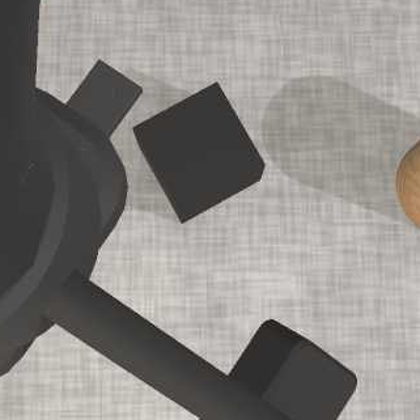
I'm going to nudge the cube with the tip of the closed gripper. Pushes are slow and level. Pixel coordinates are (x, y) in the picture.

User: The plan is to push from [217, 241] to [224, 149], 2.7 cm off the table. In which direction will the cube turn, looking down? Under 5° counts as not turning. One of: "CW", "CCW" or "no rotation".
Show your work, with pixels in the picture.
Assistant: In the picture, it goes mostly up.
The center of mass is at [199, 155].
The push's line passes right of the center of mass.
Pushing up, right of the center of mass, turns it counterclockwise.
Answer: CCW
